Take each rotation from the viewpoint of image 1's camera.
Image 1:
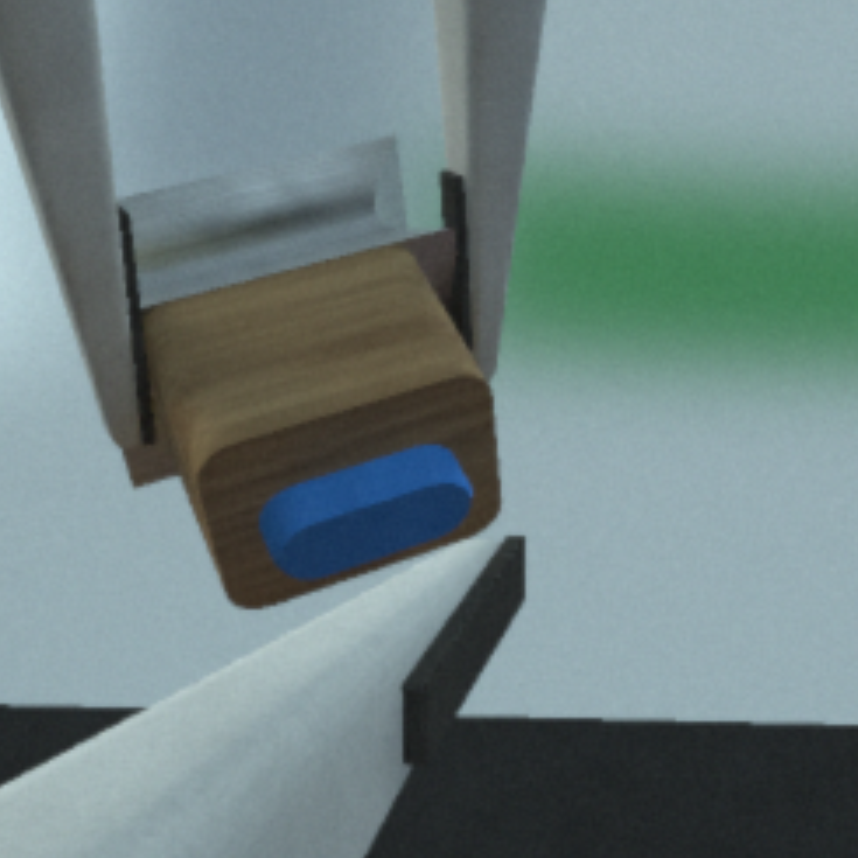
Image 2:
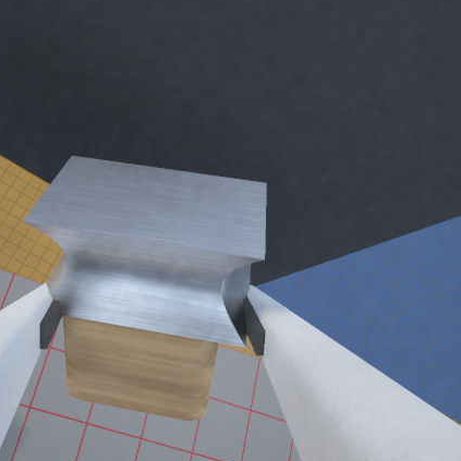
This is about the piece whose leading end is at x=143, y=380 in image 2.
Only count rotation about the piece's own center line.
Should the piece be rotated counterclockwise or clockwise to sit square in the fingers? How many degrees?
clockwise, 10 degrees
